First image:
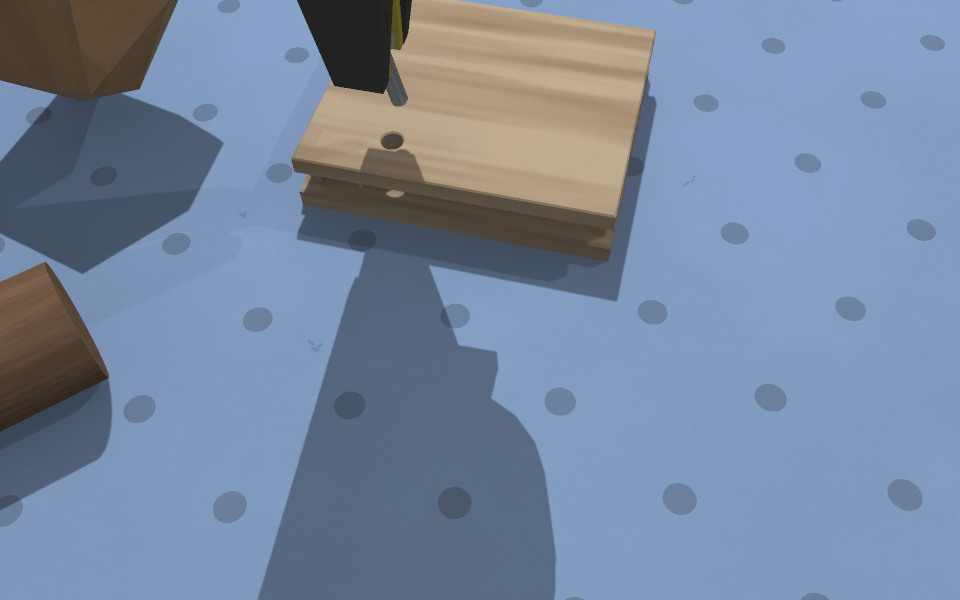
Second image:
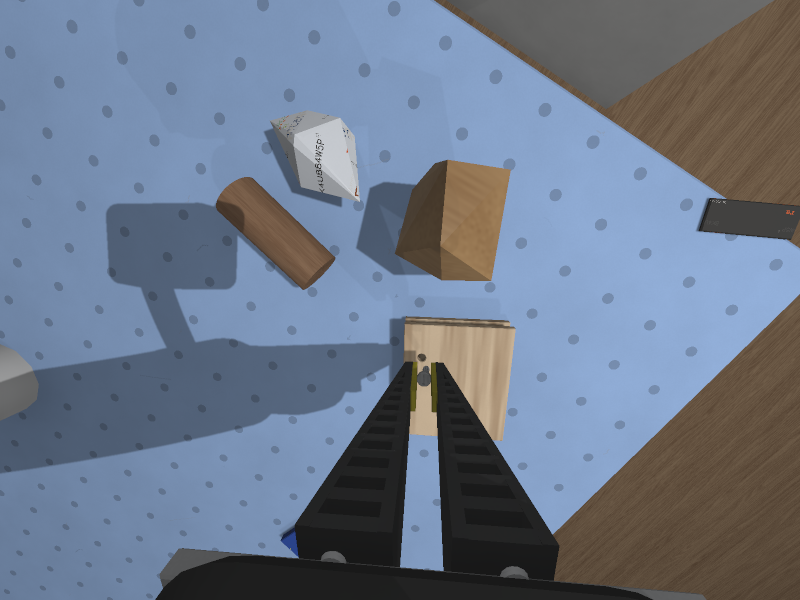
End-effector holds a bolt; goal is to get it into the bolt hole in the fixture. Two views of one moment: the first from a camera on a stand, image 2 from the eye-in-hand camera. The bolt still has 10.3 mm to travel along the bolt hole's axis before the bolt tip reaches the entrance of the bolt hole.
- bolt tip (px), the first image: [400, 100]
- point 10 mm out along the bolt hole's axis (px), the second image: [421, 365]
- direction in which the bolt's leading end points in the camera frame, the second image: [0.15, -0.05, 0.99]
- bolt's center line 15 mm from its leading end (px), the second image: [424, 376]

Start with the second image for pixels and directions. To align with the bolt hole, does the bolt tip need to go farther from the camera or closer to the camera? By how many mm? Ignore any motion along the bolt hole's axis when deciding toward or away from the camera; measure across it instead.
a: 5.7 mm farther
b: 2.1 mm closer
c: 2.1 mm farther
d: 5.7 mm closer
b
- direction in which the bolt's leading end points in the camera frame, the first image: [0.21, 0.54, 0.81]
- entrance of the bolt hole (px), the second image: [421, 357]
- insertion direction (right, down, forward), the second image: [0.08, -0.24, 0.97]
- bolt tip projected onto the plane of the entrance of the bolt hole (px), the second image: [426, 361]
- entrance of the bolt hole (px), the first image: [391, 140]
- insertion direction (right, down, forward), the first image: [0.01, 0.57, 0.82]
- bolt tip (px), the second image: [426, 368]
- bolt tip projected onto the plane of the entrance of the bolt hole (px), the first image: [403, 133]

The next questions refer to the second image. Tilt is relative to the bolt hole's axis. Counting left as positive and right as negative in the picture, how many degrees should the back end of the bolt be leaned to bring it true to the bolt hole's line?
-4°

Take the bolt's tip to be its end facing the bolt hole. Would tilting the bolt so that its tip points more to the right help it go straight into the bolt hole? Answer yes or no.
no

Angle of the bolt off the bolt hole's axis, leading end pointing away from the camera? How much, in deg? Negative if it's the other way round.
11

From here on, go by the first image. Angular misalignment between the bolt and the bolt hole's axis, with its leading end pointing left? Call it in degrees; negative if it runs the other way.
-11
